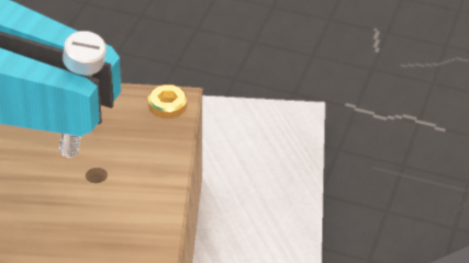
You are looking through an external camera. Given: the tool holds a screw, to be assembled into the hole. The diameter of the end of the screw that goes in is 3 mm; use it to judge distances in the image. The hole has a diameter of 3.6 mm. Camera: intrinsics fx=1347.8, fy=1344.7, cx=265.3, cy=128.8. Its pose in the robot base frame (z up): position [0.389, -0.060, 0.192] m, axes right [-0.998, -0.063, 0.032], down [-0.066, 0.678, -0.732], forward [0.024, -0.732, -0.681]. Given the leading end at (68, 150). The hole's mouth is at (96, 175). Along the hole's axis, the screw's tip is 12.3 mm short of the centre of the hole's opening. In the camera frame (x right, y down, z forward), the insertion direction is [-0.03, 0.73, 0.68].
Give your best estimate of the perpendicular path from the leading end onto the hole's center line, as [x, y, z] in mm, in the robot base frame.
[-2.4, -7.2, 0.0]
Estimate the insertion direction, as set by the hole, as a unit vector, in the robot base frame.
[0.00, 0.00, -1.00]
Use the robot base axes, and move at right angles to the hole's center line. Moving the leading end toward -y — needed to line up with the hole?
yes
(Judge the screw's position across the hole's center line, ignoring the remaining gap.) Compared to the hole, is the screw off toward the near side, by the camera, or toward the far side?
Toward the near side, 6.5 mm.
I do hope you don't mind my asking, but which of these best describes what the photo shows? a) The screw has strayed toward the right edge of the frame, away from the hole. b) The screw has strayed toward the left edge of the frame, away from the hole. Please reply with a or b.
b
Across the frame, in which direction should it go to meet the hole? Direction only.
right
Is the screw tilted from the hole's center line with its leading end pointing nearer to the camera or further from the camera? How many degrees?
further, 9.7 degrees
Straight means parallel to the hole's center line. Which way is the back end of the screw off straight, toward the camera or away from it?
Toward the camera, by 9.7°.
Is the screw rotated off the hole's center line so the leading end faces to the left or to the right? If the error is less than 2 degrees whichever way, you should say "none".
left
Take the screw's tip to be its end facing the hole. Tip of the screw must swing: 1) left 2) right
2
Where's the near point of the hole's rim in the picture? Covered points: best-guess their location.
(97, 183)
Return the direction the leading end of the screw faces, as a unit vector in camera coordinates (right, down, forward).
[-0.21, 0.61, 0.76]
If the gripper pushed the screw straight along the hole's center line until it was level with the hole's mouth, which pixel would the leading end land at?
(74, 206)
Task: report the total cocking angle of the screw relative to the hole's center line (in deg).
13.1 degrees
